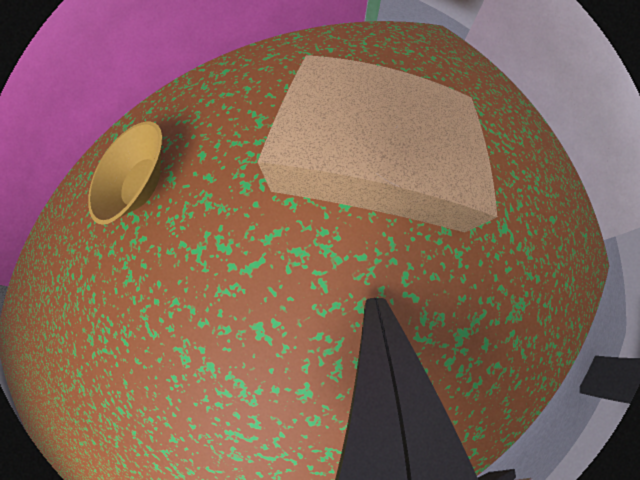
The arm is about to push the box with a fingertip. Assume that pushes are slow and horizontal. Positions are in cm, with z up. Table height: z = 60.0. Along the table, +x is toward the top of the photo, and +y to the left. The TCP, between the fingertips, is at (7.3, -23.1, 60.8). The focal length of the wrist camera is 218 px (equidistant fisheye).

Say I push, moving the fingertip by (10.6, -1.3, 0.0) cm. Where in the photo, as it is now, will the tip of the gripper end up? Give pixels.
(381, 147)

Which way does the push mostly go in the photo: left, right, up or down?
up

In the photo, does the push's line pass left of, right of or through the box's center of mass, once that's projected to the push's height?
Through it

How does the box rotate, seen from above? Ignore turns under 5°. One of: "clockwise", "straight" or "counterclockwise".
straight
